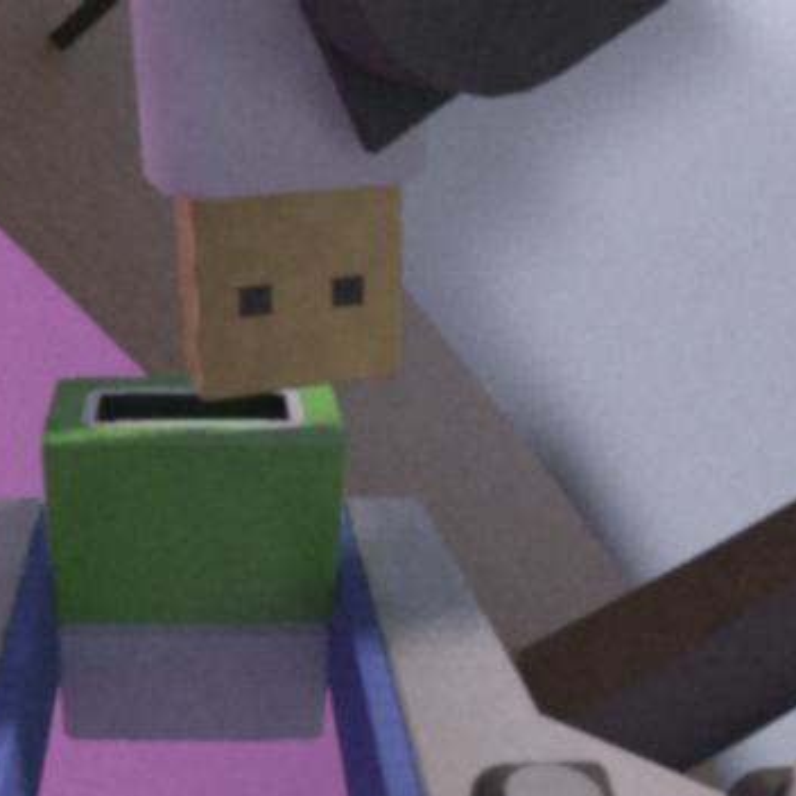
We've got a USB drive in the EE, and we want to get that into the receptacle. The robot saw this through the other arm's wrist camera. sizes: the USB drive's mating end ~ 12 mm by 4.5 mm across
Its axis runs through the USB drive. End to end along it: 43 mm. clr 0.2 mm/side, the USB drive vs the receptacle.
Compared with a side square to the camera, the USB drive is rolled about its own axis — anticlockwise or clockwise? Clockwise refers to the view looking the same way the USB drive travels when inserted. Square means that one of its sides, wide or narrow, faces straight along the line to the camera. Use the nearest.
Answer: anticlockwise
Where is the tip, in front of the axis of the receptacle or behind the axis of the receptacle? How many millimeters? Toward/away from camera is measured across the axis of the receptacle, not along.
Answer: 4.9 mm in front
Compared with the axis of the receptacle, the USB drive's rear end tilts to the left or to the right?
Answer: left
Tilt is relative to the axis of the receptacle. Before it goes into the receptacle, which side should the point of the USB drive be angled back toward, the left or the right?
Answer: It should be angled back toward the left.
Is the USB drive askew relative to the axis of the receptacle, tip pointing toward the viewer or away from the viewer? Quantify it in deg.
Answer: 1.9° away
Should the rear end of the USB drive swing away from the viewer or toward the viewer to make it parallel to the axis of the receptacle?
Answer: away
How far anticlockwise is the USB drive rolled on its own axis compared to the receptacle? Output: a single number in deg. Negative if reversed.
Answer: 11.6
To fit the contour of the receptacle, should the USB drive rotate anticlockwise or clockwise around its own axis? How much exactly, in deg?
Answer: 11.6° clockwise
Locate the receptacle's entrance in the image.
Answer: (193, 407)
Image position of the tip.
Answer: (292, 375)
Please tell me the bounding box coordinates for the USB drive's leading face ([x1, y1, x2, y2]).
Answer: [185, 350, 401, 403]
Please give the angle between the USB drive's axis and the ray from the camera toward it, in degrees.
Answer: 66.9
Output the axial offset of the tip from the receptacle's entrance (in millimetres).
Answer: 4.3
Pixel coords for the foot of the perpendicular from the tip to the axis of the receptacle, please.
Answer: (192, 345)
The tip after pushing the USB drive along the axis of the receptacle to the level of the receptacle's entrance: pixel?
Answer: (290, 440)
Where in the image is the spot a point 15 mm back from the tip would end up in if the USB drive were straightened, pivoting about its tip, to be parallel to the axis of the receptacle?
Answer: (299, 121)
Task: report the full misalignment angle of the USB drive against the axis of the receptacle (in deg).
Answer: 3.5
